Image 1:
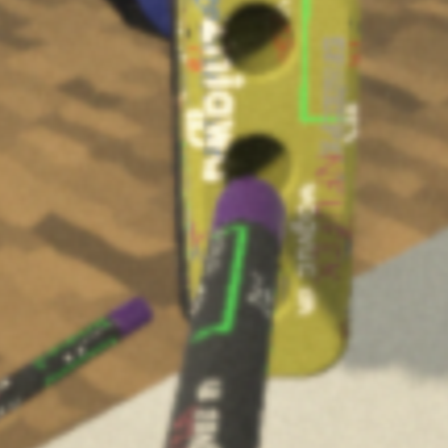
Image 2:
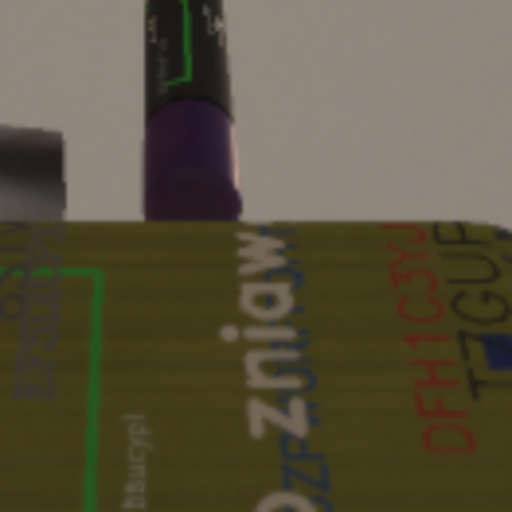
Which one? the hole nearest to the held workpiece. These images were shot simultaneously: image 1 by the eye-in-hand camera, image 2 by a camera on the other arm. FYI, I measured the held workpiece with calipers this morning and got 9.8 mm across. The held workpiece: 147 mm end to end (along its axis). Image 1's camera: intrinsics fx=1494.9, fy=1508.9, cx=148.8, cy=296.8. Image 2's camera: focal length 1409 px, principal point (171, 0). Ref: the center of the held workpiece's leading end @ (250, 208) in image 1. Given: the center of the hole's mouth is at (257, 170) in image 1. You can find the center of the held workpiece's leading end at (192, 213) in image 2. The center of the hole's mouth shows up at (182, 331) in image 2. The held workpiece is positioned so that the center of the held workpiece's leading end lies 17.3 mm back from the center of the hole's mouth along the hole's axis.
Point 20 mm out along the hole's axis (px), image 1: (268, 225)
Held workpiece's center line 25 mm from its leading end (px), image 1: (237, 288)
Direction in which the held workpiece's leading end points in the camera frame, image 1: [0.12, -0.45, 0.89]
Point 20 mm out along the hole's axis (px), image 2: (178, 178)
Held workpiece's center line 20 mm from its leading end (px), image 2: (188, 108)
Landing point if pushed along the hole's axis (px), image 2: (197, 348)
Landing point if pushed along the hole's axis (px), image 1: (243, 161)
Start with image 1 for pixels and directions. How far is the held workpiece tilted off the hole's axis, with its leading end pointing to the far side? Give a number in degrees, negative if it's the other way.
2
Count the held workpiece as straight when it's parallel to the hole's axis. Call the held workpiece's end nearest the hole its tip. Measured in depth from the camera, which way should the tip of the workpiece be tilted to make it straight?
Toward the camera
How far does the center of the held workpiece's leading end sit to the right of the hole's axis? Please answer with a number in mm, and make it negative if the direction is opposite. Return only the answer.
-1.9
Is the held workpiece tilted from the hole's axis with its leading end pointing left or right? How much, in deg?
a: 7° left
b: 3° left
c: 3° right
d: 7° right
d
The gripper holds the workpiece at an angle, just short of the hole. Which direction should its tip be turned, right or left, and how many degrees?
Left, 7 degrees
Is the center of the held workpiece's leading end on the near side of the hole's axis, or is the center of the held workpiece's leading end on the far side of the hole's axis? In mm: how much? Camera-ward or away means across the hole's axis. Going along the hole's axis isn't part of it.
Near side, 1.7 mm
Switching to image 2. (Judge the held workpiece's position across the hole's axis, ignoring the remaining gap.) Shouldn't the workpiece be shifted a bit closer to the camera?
Yes
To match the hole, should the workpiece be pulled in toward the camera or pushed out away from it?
Pulled in
